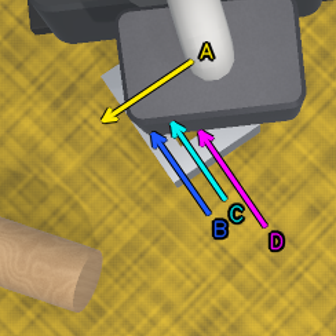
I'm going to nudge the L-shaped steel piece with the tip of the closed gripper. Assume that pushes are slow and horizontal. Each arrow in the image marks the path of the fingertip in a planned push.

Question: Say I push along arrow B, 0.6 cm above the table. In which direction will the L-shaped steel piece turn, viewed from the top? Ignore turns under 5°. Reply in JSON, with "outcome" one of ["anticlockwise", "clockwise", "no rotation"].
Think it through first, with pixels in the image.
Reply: The push goes from [208, 213] to [153, 134].
In the image, it goes mostly up.
The center of mass is at [176, 130].
The push's line passes left of the center of mass.
Pushing up, left of the center of mass, turns it clockwise.
Answer: {"outcome": "clockwise"}
